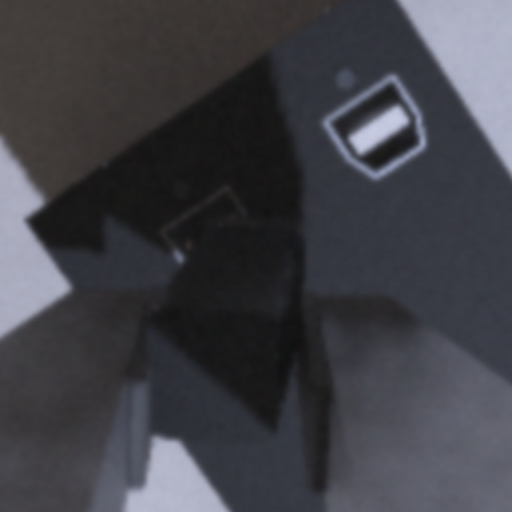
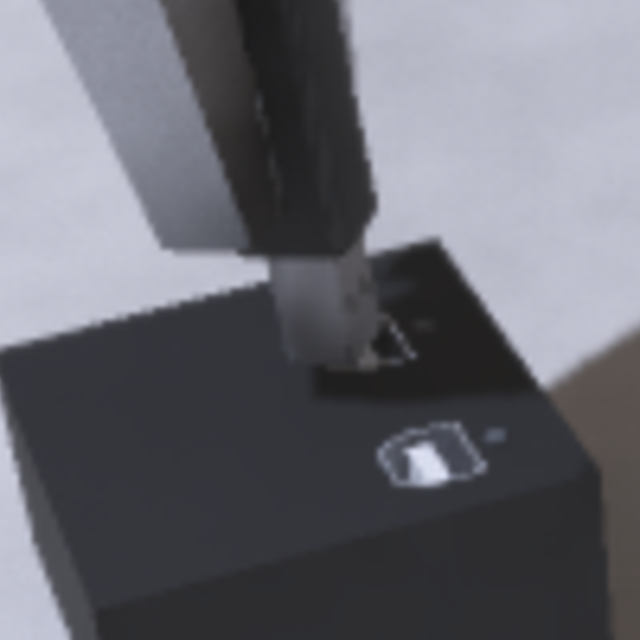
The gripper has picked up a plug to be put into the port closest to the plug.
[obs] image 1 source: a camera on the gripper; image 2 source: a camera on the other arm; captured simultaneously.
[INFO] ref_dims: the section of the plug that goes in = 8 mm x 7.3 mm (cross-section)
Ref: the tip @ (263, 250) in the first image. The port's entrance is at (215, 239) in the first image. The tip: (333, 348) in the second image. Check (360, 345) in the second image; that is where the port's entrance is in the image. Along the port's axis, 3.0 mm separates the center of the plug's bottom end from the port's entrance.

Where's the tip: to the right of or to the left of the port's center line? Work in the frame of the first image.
right
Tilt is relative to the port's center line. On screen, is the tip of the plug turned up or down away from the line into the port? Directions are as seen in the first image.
up
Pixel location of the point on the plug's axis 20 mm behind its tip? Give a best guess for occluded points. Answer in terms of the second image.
(292, 156)
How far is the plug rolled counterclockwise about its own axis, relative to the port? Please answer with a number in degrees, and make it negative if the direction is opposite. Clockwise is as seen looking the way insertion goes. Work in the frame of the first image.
-36
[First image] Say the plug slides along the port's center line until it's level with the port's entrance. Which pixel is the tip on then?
(263, 246)
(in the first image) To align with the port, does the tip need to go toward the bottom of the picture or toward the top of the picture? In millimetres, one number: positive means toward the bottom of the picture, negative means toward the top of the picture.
-0.7
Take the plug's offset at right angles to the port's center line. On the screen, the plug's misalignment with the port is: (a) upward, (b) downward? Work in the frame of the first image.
(b) downward
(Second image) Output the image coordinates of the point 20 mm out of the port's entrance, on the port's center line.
(336, 164)
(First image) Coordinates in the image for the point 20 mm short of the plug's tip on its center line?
(241, 305)
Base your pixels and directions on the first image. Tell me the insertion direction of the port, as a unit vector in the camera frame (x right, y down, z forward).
[0.03, -0.17, 0.98]
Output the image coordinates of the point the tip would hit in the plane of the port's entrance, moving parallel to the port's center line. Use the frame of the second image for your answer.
(337, 374)
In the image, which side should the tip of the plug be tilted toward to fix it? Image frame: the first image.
Left
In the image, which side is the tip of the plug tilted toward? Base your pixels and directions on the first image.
Right
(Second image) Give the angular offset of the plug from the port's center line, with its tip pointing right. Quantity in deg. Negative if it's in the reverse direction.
4
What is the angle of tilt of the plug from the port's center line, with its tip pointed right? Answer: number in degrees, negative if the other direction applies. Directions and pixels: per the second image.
4
